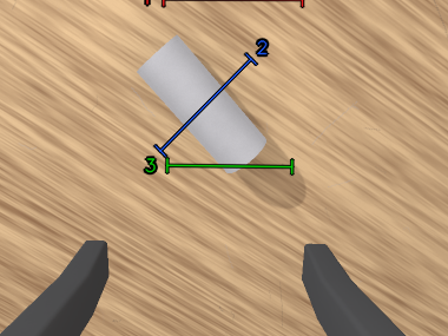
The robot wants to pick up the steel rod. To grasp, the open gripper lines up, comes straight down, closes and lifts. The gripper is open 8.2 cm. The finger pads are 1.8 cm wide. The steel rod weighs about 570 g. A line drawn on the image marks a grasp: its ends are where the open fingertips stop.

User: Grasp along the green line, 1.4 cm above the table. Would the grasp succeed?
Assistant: No
